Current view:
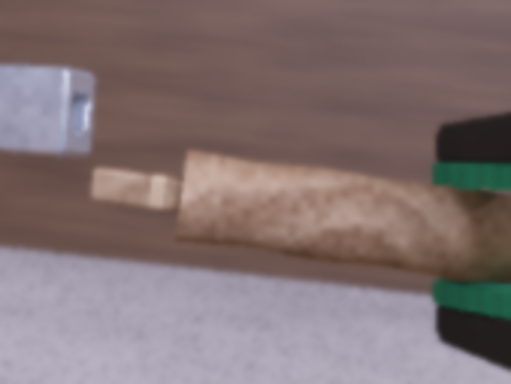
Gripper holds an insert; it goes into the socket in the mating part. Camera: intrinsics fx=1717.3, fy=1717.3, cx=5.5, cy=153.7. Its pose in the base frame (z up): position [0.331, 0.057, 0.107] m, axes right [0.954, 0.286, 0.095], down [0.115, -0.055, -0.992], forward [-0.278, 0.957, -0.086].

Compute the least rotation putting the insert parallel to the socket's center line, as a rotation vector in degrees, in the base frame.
[0, -5, -10]

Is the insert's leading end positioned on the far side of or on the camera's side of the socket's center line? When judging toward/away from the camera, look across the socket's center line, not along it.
far side

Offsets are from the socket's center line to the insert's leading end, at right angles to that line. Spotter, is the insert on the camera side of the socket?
No

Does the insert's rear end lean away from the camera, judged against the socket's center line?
yes

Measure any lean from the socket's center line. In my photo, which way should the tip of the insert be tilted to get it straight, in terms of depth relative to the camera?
Away from the camera

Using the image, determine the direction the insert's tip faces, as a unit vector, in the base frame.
[-0.99, -0.17, 0.03]

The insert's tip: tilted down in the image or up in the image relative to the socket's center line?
up

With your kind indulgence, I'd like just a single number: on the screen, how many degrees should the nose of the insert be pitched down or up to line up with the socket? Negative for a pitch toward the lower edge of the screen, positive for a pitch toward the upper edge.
-4°

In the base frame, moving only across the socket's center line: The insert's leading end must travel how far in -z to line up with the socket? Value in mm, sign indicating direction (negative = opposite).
-6
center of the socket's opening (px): (80, 113)
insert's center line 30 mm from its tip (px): (486, 237)
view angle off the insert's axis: 87 deg

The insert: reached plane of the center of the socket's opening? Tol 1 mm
yes
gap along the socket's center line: 0 mm
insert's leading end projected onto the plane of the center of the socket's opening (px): (88, 182)
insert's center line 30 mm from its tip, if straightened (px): (494, 211)
